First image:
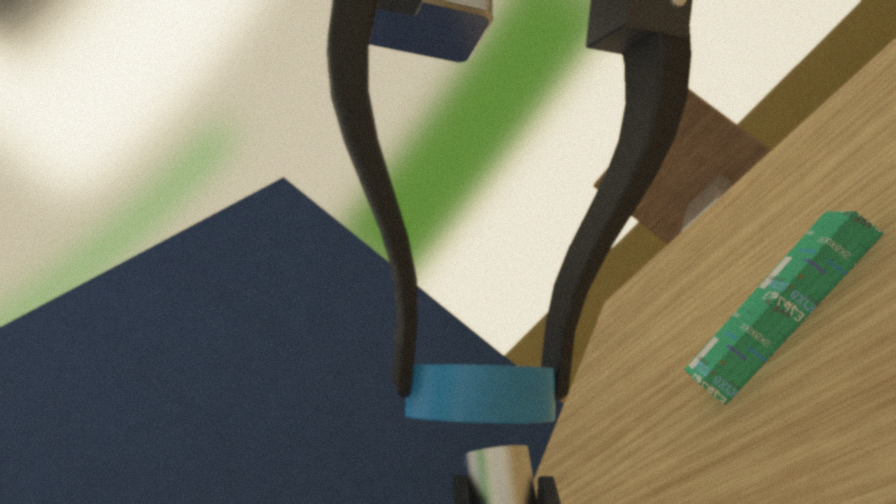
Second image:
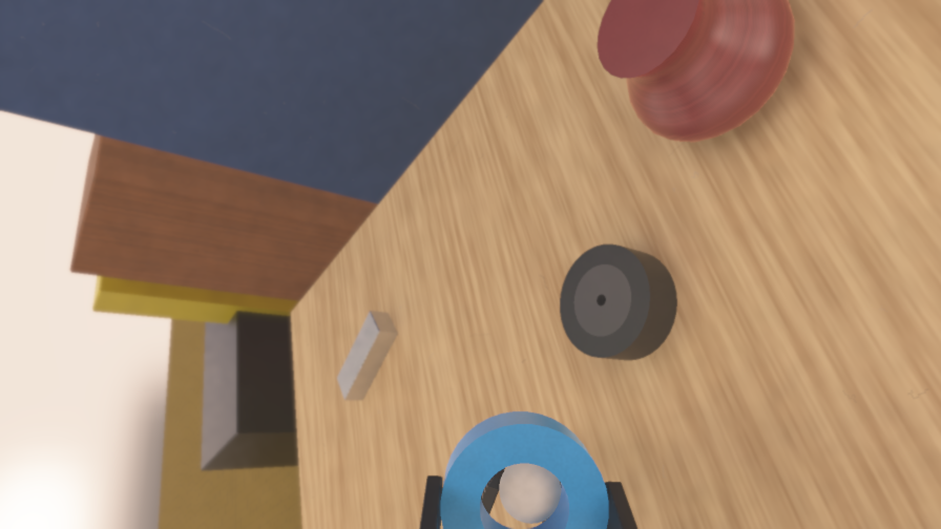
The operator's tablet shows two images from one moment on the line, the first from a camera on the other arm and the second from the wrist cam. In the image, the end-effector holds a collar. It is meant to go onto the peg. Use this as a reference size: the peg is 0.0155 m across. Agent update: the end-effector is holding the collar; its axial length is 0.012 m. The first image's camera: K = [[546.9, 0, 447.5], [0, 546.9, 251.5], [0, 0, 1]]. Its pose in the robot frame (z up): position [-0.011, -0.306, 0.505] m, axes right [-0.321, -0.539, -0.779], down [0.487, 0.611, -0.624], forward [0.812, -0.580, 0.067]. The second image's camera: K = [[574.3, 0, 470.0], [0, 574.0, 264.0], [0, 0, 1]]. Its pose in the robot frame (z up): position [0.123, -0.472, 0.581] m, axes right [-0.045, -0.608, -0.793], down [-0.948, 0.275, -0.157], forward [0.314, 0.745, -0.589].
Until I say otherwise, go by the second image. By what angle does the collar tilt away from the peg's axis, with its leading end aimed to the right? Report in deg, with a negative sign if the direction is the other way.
-3.8

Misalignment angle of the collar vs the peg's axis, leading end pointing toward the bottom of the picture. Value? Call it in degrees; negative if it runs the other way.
-15.1

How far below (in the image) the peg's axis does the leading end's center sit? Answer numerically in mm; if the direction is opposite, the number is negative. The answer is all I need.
-1.1
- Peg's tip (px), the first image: (495, 451)
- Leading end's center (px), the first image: (479, 418)
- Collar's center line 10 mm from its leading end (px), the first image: (480, 376)
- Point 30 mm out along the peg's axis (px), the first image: (477, 331)
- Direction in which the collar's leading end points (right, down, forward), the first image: [-0.02, 0.97, -0.24]
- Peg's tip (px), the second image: (530, 490)
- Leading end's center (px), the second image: (520, 488)
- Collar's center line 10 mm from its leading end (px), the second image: (523, 504)
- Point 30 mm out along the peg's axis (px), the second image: (532, 503)
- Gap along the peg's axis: 8.1 mm
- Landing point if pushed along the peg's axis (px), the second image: (520, 485)
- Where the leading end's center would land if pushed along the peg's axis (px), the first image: (484, 452)
